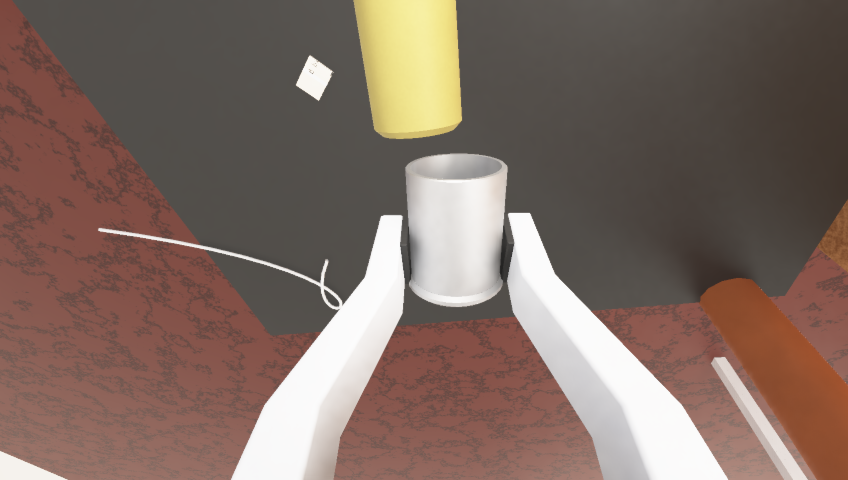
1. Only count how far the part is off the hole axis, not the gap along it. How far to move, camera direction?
3.6 mm away from the camera.
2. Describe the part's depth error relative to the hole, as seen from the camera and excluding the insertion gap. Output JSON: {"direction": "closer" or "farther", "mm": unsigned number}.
{"direction": "closer", "mm": 3.6}
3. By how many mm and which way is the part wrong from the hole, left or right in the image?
11.3 mm left
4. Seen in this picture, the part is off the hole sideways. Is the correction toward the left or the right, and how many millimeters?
Toward the right, 11.3 mm
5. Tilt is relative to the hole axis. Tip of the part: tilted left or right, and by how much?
Right by 4°
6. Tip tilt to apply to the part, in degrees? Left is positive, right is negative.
+4°
